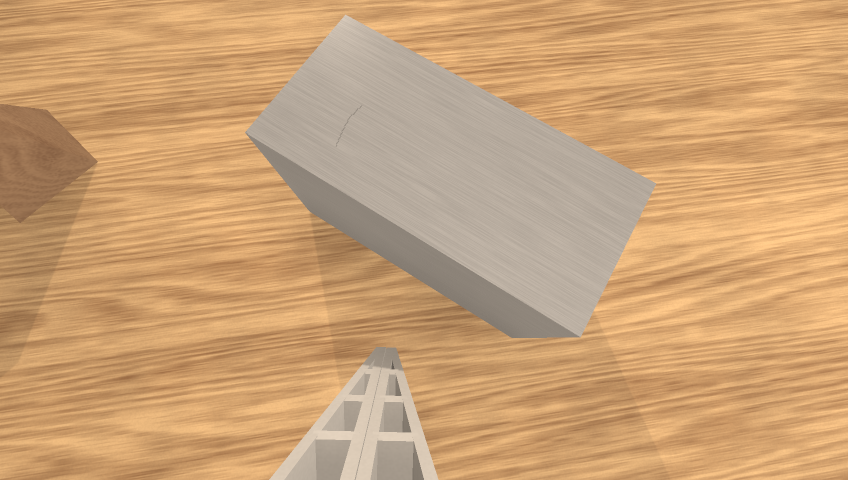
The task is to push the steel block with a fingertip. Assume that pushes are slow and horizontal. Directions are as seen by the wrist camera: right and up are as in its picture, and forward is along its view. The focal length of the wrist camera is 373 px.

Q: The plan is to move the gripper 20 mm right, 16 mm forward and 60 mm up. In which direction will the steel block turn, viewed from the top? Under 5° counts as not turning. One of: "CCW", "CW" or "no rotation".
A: no rotation

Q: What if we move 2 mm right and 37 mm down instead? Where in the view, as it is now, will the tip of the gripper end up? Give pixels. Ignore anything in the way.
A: (391, 458)

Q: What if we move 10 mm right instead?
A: (413, 357)
